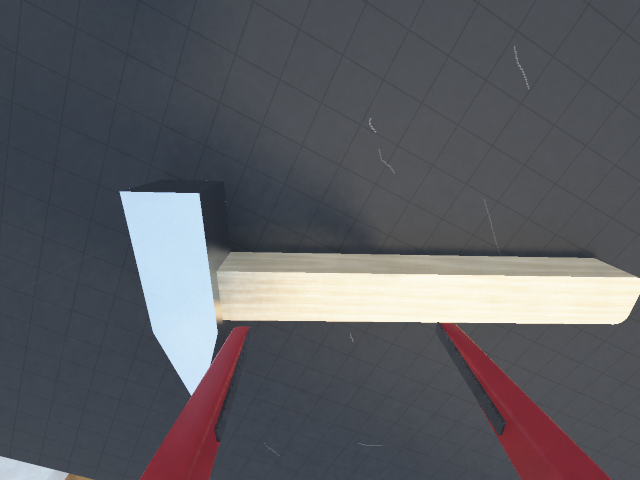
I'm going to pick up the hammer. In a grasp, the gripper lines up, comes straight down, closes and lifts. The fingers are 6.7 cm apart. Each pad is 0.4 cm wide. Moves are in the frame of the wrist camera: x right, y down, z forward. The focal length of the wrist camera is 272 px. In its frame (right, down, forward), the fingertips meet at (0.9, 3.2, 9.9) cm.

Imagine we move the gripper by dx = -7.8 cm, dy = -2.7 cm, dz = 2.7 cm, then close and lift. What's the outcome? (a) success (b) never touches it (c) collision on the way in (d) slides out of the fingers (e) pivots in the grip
a
